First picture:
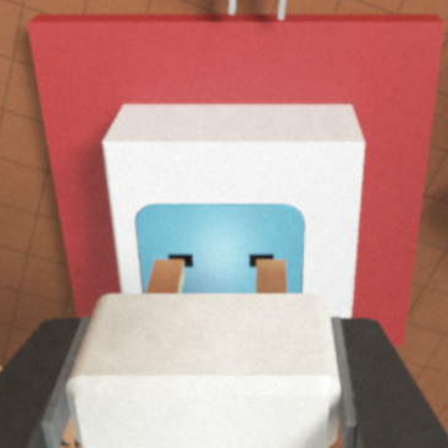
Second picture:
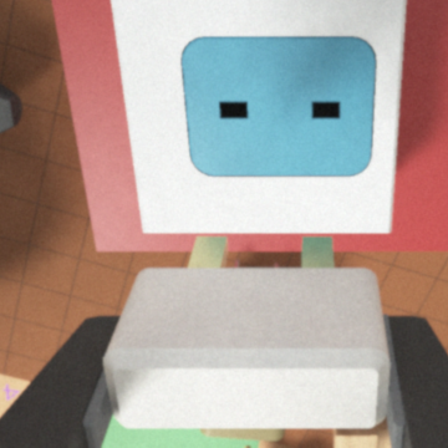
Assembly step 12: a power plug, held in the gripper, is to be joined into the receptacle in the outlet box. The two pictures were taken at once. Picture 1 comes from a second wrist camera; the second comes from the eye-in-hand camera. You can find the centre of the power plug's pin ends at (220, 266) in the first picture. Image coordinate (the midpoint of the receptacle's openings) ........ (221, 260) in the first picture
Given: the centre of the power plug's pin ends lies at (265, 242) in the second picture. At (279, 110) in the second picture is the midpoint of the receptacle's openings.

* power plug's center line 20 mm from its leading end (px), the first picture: (213, 329)
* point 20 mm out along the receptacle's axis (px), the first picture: (215, 309)
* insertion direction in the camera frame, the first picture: [0.00, -0.44, 0.90]
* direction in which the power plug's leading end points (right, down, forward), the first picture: [0.00, -0.44, 0.90]
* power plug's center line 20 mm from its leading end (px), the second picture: (257, 305)
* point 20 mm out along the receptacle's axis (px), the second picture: (275, 146)
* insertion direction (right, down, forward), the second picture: [0.00, -0.44, 0.90]
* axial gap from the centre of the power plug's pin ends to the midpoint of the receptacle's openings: 2.80 cm
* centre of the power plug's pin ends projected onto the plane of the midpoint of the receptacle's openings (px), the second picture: (272, 179)
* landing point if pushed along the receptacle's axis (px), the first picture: (227, 201)

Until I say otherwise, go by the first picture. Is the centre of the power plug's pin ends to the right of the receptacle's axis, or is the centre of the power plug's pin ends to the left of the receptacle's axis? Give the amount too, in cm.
0.00 cm

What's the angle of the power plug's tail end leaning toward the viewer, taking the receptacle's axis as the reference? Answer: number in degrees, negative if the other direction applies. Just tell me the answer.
0

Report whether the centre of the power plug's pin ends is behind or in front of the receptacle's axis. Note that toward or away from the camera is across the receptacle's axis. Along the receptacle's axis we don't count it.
in front

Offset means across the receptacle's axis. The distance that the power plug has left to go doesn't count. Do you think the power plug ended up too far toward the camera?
Yes

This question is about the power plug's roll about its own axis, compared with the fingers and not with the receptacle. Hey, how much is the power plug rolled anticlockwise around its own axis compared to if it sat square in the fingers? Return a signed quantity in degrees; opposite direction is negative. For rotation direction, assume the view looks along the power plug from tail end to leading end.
0

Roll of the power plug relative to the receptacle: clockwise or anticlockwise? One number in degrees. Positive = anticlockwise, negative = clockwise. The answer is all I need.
0
